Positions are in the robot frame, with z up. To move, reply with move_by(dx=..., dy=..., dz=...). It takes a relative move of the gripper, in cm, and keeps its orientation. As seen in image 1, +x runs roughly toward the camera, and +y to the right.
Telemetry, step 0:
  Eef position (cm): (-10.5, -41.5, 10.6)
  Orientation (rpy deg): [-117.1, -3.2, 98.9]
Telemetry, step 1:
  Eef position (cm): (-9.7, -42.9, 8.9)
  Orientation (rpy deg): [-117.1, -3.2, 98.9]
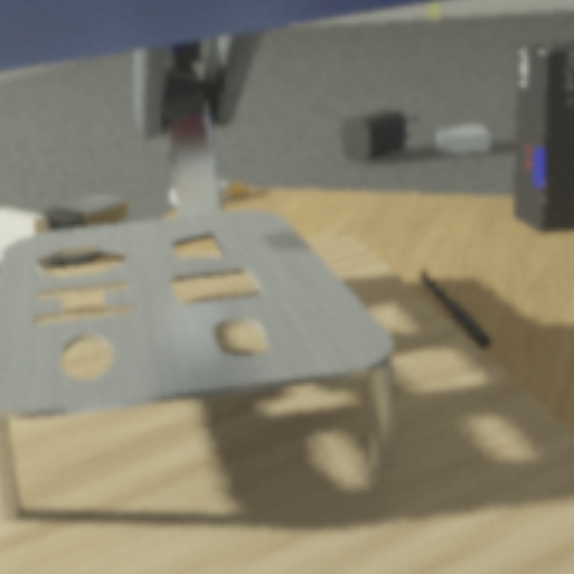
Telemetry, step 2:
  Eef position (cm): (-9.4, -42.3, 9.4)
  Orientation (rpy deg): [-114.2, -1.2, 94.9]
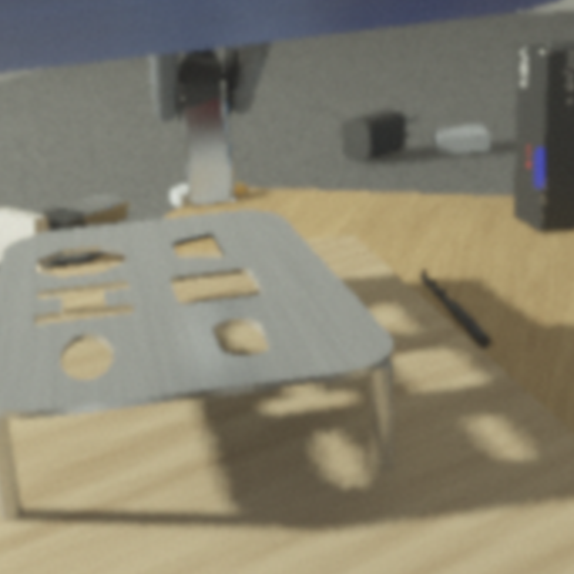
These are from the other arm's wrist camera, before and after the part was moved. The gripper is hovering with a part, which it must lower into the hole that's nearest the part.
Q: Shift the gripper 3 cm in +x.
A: move_by(dx=3.0, dy=0.0, dz=0.0)
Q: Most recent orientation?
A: [-114.2, -1.2, 94.9]
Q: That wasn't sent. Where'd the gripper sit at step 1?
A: (-9.7, -42.9, 8.9)
